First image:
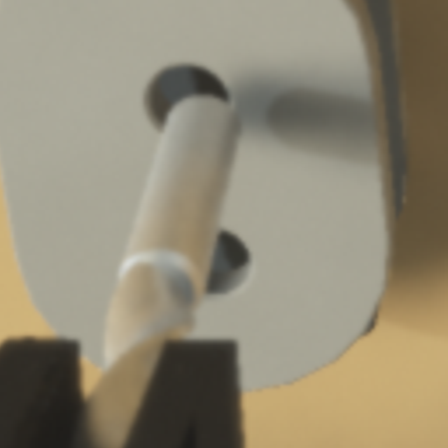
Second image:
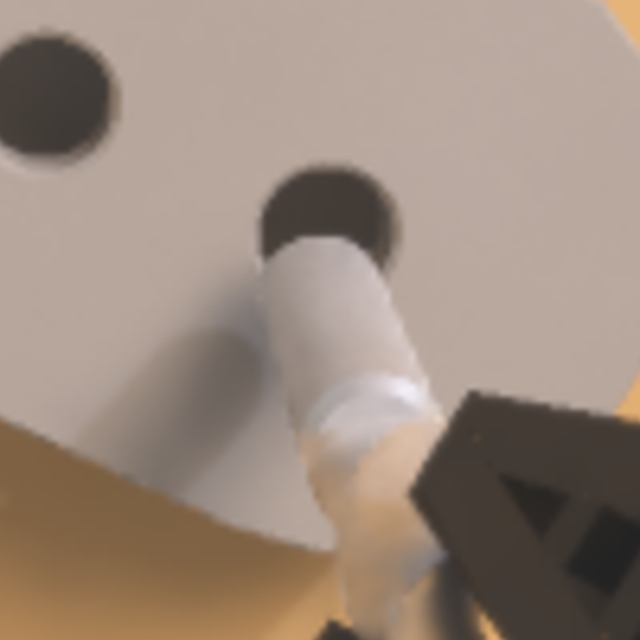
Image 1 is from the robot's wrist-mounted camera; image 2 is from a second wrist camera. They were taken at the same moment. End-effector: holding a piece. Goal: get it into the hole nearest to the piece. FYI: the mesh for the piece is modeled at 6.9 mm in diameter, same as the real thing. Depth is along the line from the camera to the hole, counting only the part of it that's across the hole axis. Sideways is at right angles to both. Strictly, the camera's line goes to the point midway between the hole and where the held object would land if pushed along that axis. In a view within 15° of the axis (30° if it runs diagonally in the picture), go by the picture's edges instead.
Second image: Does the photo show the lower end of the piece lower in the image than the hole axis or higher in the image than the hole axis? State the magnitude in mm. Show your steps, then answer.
Leading end at (318, 292), hole at (326, 236)
Gap along the axis ≈ 5.0 mm
Pushed straight in, it lands at (308, 274)
Its miss has a component of 38.9 px down in the image
Scale that way ≈ 17.07 px/mm
Offset = 38.9 / 17.07 = 2.3 mm
=> lower, 2.3 mm
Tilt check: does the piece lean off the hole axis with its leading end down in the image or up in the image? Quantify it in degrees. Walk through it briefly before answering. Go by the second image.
Leading end at (318, 292)
50 mm back along its center line: (429, 597)
If it were straight, that would be at (464, 540)
The difference has a component of 58.2 px down in the image
At about 23.49 px/mm, that's 58.2 / 23.49 = 2.5 mm
Its back end leans asin(2.5 / 50) = 3° that way, so its leading end points up in the image
=> up, 3°
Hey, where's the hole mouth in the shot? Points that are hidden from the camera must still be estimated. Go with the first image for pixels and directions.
(188, 103)
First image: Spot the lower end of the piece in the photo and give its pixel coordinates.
(204, 125)
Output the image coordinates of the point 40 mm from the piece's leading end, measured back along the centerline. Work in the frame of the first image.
(140, 365)
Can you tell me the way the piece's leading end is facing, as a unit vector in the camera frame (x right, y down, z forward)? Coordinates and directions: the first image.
[-0.07, -0.37, 0.93]
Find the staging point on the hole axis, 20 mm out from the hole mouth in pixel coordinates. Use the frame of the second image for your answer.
(373, 308)
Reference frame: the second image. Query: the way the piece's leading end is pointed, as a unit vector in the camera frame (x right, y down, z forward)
[0.09, -0.23, 0.97]
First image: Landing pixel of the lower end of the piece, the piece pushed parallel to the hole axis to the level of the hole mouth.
(214, 101)
